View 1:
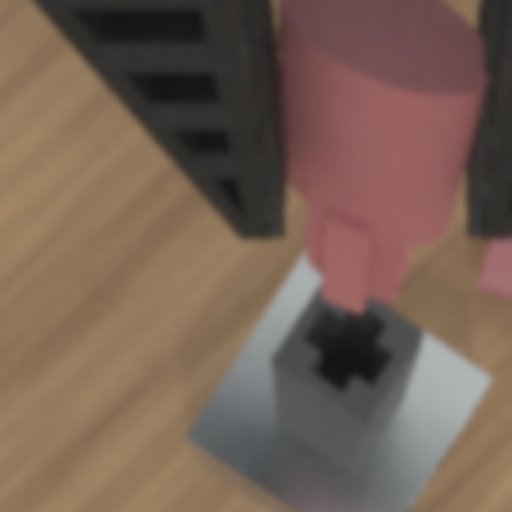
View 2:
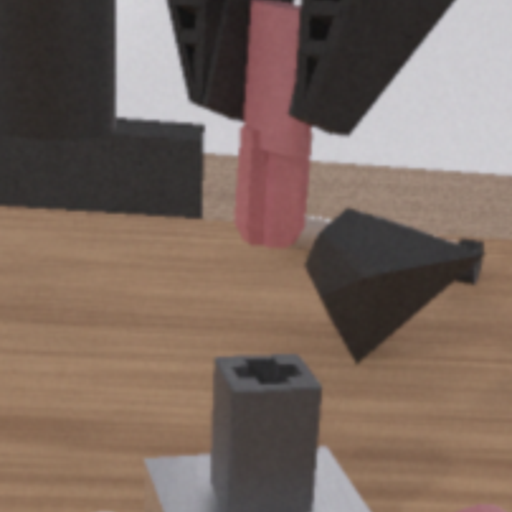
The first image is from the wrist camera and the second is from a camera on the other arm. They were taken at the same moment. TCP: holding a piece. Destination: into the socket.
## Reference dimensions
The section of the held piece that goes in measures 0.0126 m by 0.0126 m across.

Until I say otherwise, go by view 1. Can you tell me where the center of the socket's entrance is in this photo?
(348, 346)

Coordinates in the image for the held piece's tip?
(357, 275)

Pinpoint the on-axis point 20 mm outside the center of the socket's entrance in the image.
(356, 290)

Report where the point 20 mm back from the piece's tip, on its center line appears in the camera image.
(367, 185)

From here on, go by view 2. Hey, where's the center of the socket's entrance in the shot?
(267, 371)

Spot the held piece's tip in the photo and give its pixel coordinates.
(268, 242)

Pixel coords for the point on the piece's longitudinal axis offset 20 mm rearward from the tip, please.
(276, 137)

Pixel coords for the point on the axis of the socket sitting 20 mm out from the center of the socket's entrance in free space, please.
(272, 277)

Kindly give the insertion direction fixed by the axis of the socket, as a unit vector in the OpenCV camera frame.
[-0.10, 0.89, 0.45]

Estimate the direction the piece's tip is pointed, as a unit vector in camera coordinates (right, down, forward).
[-0.12, 0.90, 0.42]

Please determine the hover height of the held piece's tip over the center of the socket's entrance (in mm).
27 mm

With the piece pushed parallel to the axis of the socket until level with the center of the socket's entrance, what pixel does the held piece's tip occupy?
(261, 372)

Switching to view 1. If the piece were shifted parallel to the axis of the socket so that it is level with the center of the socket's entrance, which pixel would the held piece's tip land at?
(346, 355)

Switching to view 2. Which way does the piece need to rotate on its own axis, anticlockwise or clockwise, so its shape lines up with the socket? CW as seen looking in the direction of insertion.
clockwise

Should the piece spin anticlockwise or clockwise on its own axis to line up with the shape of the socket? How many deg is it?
clockwise, 11°

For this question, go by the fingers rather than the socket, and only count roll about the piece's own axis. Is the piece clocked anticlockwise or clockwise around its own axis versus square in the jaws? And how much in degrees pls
clockwise, 21°

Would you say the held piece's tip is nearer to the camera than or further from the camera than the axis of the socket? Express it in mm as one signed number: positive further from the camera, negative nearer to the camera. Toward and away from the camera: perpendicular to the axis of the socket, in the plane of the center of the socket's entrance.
-1

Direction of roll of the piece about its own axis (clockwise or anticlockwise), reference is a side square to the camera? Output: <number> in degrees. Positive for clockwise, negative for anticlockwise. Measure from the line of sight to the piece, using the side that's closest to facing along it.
-27

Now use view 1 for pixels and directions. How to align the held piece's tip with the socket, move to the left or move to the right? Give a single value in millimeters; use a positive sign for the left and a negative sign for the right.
0

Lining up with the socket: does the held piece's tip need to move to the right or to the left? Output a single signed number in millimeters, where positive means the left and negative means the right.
0

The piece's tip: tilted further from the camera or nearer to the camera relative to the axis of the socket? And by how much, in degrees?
nearer, 2°

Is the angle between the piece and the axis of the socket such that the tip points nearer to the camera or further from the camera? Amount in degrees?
nearer, 2°

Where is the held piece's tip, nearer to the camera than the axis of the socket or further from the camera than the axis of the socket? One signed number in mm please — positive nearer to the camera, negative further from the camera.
1

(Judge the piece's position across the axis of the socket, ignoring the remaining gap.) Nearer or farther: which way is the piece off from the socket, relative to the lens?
Nearer
